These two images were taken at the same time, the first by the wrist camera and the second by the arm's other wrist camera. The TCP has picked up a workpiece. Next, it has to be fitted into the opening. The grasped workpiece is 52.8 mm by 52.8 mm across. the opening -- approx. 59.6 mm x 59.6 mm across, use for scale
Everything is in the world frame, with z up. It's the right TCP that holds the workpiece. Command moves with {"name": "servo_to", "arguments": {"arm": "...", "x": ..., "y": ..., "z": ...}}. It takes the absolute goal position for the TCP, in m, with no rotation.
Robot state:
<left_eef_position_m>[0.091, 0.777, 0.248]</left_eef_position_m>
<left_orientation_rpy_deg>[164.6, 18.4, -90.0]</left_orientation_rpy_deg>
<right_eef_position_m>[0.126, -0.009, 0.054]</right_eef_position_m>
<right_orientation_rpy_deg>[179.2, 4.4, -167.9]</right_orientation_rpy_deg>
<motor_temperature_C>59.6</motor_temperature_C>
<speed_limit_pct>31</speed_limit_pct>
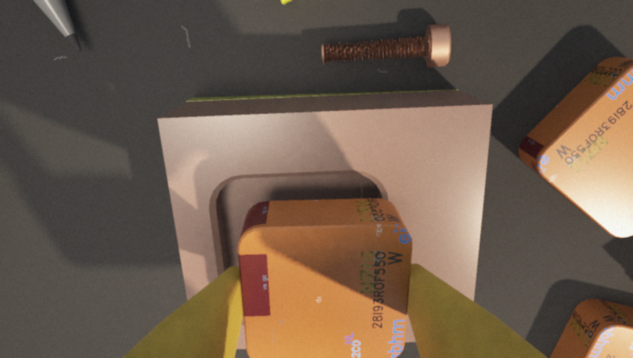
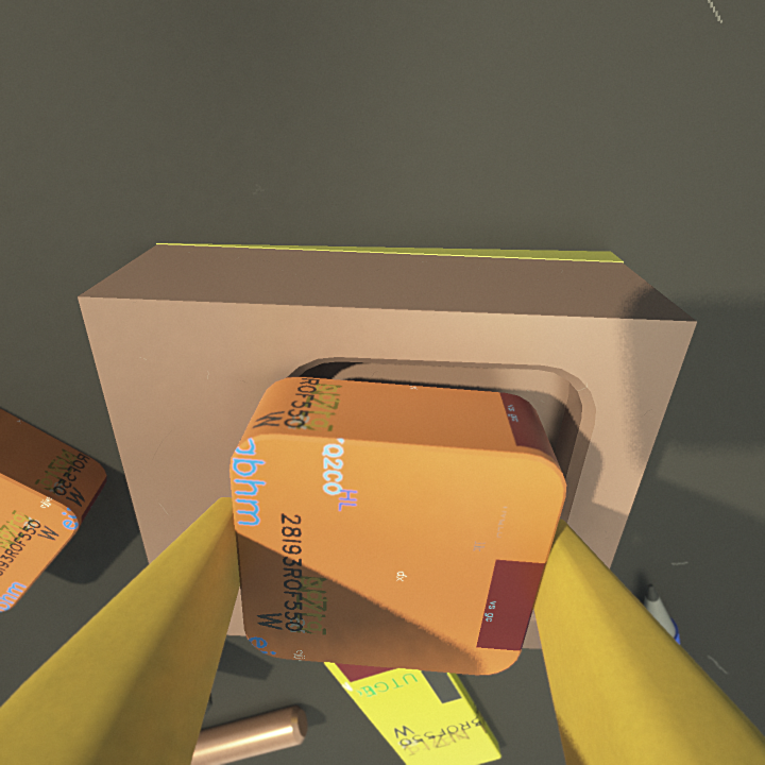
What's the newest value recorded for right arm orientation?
[179.2, 4.4, -167.9]
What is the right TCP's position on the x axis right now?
0.126 m
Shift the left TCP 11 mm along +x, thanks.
{"name": "servo_to", "arguments": {"arm": "left", "x": 0.102, "y": 0.777, "z": 0.248}}
